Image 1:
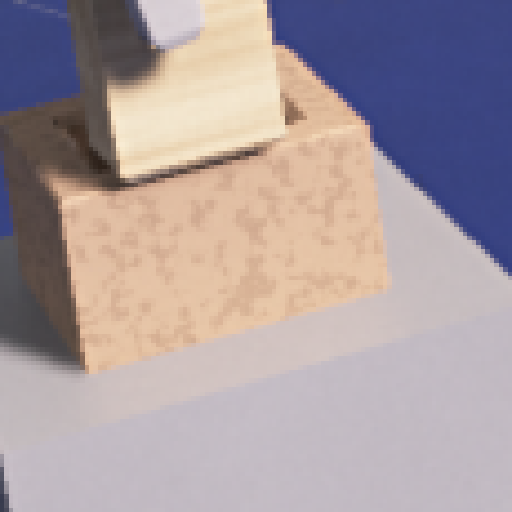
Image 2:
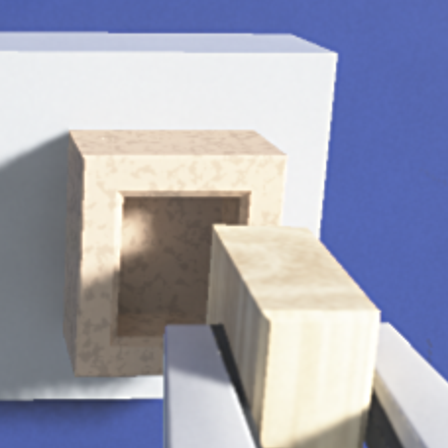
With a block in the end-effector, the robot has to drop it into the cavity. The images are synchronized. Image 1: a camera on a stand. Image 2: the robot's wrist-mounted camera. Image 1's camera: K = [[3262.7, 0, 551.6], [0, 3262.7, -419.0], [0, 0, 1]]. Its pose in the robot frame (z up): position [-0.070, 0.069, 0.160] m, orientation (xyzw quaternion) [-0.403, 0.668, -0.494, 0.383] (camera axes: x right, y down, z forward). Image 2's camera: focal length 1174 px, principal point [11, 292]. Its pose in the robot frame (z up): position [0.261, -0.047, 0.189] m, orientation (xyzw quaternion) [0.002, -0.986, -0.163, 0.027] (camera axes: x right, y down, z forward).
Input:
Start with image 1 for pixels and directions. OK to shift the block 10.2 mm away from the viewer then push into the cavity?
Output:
Not yet. Swing the block's rear end 3° toward the viewer, pivoting on its tip. Then make that move, and push it straight in.
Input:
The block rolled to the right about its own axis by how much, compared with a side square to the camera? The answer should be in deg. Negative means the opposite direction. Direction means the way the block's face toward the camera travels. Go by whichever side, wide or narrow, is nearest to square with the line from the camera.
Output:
13
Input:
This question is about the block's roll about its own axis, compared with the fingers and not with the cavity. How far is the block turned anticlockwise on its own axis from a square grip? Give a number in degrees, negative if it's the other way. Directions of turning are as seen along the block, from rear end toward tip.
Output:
-2
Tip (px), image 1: [189, 149]
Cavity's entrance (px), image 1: [177, 117]
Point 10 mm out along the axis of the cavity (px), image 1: [163, 23]
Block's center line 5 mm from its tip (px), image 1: [181, 99]
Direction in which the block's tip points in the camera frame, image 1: [0.14, 0.98, 0.16]
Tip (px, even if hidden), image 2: [253, 283]
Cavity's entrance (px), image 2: [179, 270]
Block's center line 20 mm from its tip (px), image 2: [285, 336]
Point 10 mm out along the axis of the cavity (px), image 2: [194, 294]
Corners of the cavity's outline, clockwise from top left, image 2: [123, 198], [242, 198], [231, 339], [117, 340]
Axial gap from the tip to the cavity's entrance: 0.6 mm
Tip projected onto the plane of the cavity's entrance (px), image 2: [252, 281]
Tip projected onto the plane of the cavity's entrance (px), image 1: [190, 154]
